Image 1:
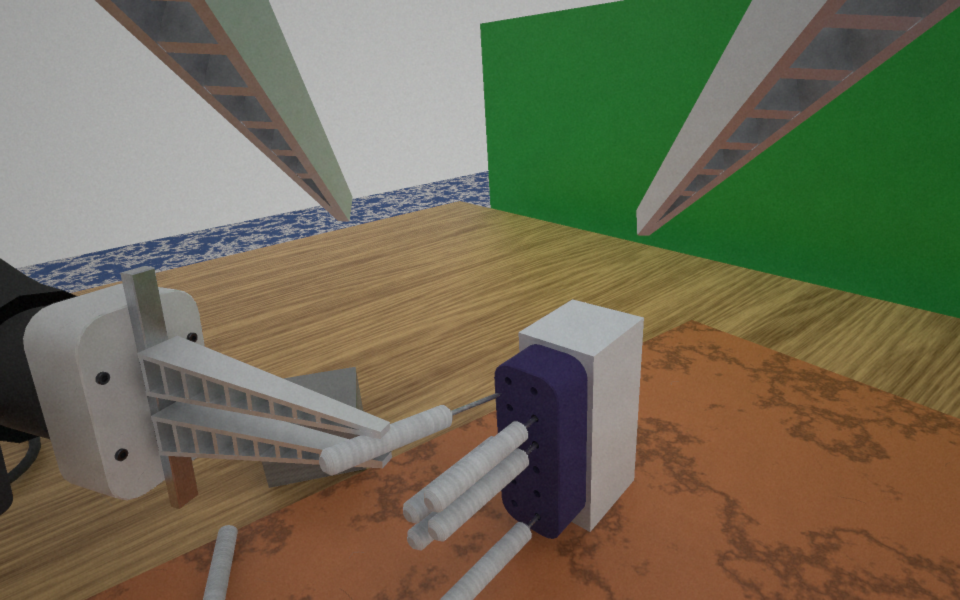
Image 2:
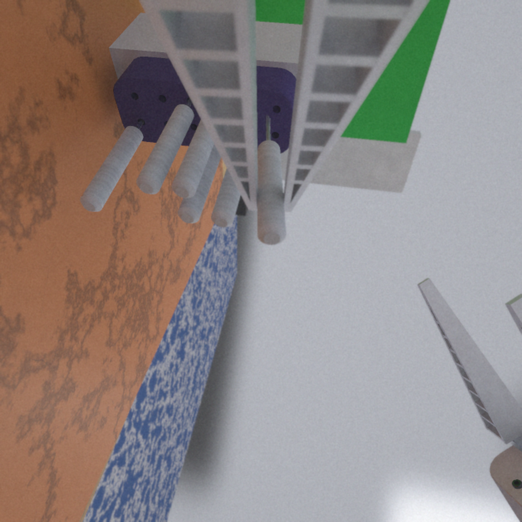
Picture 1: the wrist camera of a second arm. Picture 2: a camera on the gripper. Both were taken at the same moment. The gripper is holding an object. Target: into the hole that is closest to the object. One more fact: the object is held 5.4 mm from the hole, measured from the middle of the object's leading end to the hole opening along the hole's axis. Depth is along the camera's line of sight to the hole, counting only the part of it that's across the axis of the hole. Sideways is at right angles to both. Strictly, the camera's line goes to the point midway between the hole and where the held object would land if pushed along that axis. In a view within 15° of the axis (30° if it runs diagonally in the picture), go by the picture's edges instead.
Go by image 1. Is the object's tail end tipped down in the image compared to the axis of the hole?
No
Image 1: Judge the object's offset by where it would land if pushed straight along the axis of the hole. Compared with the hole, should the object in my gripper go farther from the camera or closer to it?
It should go closer to the camera.
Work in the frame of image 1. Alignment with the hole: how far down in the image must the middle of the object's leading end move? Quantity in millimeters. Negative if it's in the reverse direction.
-2.7
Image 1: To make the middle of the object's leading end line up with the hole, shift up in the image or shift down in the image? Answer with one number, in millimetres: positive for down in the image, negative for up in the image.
-2.7
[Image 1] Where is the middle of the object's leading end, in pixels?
[501, 393]
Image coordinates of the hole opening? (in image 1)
[508, 381]
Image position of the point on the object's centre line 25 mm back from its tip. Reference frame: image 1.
[457, 410]
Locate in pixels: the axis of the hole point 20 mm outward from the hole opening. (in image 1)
[478, 401]
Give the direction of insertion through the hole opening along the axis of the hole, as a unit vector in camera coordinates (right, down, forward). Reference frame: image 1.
[0.66, -0.33, 0.67]
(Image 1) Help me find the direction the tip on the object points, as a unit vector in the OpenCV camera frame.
[0.73, -0.17, 0.66]
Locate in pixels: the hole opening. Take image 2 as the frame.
[276, 109]
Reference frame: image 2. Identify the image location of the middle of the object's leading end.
[267, 115]
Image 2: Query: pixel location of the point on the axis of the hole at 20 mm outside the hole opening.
[271, 133]
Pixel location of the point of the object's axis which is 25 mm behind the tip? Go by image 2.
[268, 142]
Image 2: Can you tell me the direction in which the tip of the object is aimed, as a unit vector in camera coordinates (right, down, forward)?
[0.00, -0.72, 0.69]
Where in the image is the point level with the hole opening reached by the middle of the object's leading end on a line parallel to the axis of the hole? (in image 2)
[269, 108]
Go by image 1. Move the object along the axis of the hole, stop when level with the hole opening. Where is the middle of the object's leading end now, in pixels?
[508, 388]
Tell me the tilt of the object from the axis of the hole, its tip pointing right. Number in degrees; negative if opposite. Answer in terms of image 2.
-8
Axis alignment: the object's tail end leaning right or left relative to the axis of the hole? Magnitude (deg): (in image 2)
8 degrees right
